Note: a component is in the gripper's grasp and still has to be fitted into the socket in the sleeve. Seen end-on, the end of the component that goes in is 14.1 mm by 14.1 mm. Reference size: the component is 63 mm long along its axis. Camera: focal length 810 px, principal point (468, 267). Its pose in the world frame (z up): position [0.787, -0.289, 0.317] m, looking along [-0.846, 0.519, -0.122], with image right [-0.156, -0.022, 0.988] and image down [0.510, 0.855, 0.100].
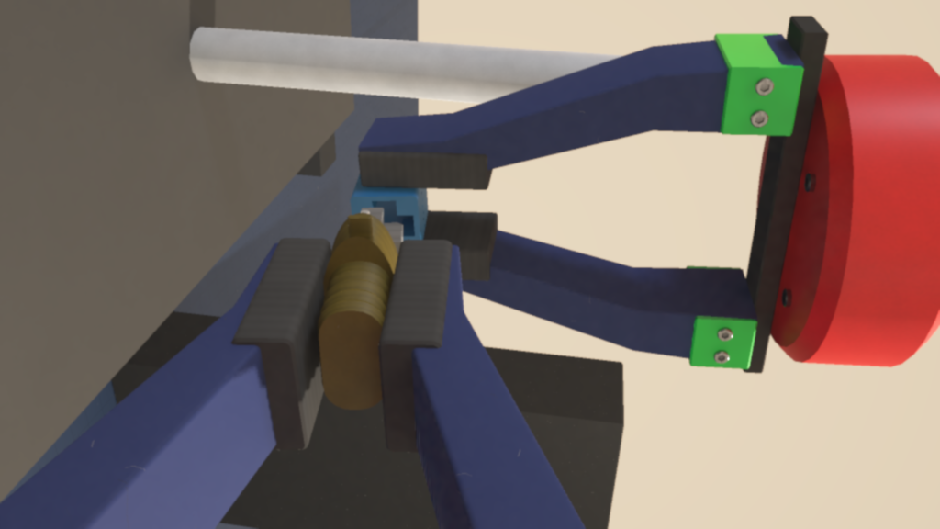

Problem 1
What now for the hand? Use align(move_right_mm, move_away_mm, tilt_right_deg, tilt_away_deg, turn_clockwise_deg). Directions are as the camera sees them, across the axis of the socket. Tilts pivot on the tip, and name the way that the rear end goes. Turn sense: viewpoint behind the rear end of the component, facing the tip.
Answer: align(2.6, 9.6, -2, 8, -2)
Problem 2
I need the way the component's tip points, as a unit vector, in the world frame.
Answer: [-0.97, 0.13, -0.20]
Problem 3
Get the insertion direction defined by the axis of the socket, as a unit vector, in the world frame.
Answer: [-0.99, 0.00, -0.12]
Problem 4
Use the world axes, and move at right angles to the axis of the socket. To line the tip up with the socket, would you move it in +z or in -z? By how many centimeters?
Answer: 0.00 cm
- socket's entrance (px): (386, 226)
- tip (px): (374, 231)
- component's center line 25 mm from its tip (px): (367, 272)
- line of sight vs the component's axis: 22°
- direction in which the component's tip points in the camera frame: [-0.05, -0.41, 0.91]
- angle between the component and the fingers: 9°
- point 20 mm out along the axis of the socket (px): (376, 263)
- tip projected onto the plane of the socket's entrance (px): (385, 193)
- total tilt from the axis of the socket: 9°
